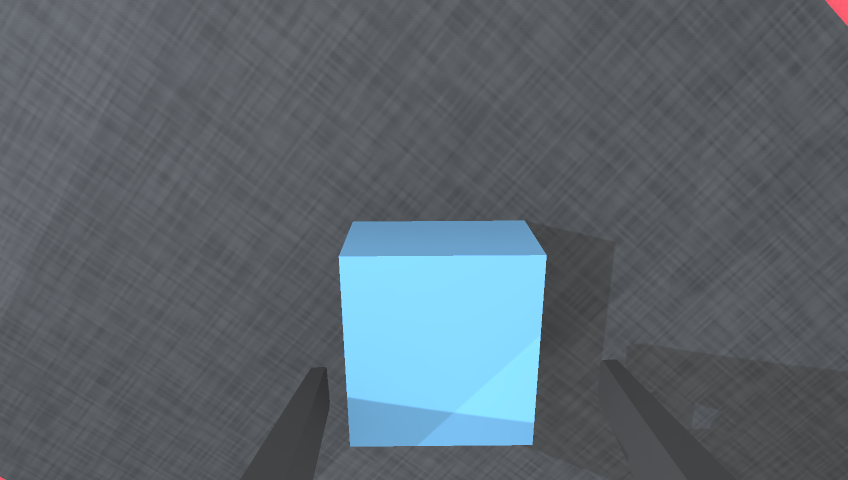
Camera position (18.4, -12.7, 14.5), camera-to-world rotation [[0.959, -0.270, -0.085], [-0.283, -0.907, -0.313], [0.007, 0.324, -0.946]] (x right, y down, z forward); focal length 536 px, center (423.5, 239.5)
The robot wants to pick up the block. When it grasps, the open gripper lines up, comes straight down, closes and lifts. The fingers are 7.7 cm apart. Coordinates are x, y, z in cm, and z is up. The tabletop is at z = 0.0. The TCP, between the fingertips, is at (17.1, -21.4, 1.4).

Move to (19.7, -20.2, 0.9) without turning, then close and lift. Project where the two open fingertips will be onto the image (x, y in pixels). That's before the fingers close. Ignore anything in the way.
(405, 318) and (680, 311)

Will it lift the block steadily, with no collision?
No

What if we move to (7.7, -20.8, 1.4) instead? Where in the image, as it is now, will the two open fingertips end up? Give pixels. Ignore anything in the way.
(22, 446) and (282, 440)

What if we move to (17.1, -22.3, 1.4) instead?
(338, 410) and (604, 403)

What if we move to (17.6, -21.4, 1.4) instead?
(345, 380) and (616, 373)

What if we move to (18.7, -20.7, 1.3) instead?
(374, 347) and (651, 339)
